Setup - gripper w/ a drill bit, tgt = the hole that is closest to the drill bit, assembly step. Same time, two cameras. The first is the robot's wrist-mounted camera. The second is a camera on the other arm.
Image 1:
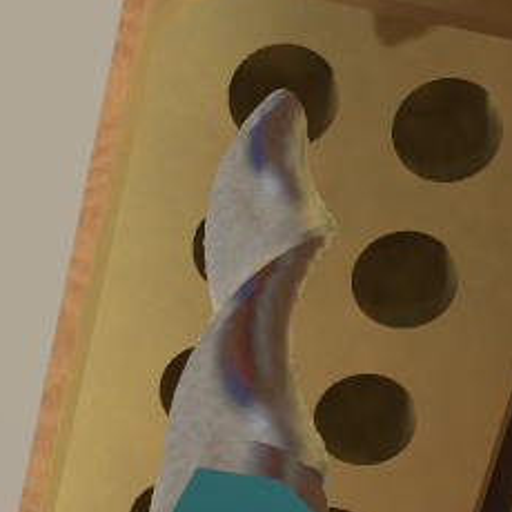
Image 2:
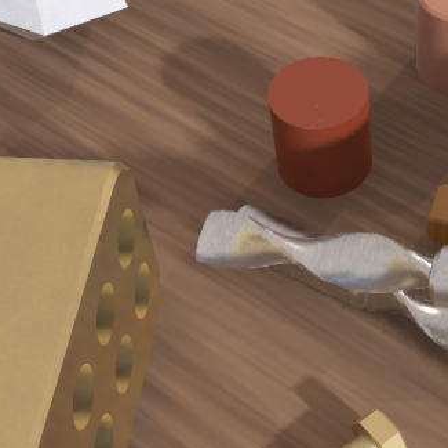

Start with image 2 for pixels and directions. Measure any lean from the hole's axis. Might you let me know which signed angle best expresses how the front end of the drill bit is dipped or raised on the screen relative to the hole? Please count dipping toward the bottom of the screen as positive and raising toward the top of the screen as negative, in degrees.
-6°

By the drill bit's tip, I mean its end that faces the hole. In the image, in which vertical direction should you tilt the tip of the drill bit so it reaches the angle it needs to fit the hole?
Down

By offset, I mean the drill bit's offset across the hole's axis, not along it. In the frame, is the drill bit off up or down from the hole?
up

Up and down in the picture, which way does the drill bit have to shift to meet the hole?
Down

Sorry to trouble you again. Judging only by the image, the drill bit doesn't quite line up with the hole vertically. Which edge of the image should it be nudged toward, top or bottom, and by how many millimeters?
Bottom, 2 mm

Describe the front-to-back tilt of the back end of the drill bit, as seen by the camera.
Leaning toward the camera

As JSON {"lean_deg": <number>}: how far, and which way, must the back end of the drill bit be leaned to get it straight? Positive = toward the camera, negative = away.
{"lean_deg": -10}

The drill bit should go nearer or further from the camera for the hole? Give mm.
Further, 1 mm.

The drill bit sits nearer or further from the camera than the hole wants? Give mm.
Nearer, 1 mm.
